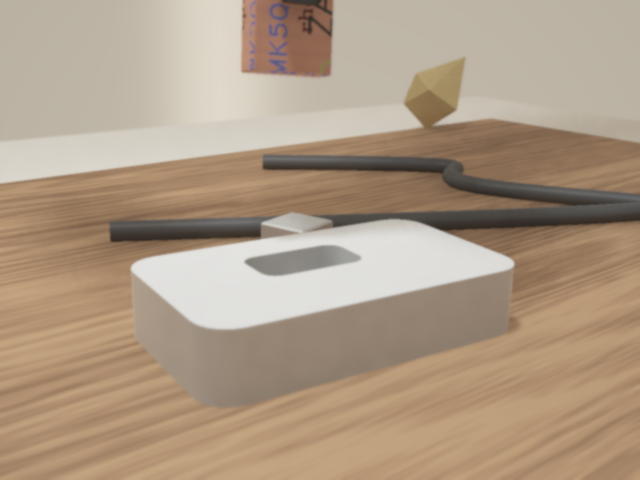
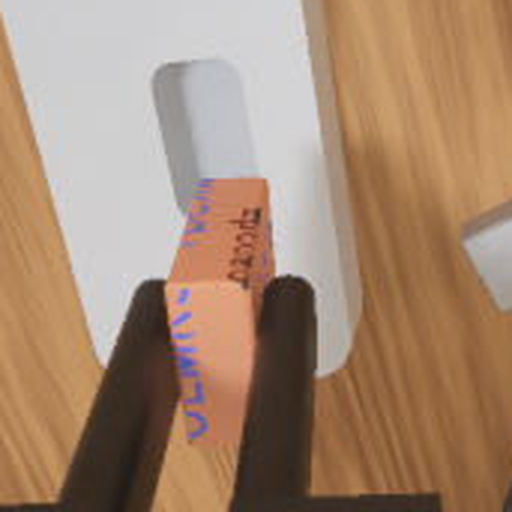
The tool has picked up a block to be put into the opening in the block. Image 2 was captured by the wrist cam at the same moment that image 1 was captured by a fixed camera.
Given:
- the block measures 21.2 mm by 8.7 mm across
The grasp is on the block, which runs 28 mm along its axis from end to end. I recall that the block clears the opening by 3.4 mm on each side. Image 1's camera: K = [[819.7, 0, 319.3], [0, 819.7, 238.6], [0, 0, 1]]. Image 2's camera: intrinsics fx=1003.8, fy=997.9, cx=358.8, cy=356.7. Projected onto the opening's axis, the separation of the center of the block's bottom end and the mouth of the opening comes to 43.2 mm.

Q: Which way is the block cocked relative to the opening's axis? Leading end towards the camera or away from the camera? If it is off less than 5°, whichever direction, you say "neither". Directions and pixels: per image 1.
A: towards
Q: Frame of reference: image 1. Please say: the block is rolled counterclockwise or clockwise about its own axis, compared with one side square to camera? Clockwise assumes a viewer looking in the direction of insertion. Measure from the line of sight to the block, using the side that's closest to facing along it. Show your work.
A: Across its leading end, its midline runs from (248, 72) to (322, 77)
Square to the camera, that would run from (245, 73) to (326, 76)
So it's rolled about 24° counterclockwise
So: counterclockwise
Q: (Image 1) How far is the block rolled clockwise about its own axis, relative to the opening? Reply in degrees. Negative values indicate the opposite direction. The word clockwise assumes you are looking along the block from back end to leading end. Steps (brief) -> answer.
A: Across its leading end, its midline runs from (248, 72) to (322, 77)
Matched to the opening, that would run from (249, 72) to (320, 77)
So it's rolled about 6° clockwise
So: 6
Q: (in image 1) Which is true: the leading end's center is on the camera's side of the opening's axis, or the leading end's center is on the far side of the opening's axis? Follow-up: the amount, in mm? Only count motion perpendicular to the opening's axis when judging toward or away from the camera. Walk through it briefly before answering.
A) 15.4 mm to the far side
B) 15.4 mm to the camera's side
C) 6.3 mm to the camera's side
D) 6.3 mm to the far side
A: Image 1: leading end at (286, 74), opening at (303, 259)
Image 2: leading end at (241, 252), opening at (207, 144)
Let g be the gap along the axis, d the offset away from image 1's camera, and s the offset to the right in image 1
s ≈ -4.8 mm
In image 1 it looks 45.8 mm out along the axis: 0.95 g + 0.32 d = 45.8
In image 2 it looks 12.5 mm across the axis (right is positive): 0.93 d + 0.37 s = 12.5
Solving: g = 43.0 mm, d = 15.4 mm
So: A
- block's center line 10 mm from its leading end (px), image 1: (287, 33)
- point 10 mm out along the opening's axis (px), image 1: (304, 220)
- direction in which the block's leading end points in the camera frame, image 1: [-0.03, 0.99, 0.14]
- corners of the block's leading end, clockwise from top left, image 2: (202, 180), (264, 179), (276, 317), (219, 319)
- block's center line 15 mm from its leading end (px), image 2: (229, 309)
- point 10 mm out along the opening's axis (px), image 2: (191, 161)
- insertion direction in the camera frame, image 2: [0.13, -0.47, 0.88]
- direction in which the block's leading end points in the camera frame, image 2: [-0.01, -0.54, 0.84]
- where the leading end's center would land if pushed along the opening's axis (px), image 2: (301, 156)
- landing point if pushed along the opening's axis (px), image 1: (285, 240)
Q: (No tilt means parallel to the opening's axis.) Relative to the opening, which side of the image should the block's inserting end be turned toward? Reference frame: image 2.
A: Right
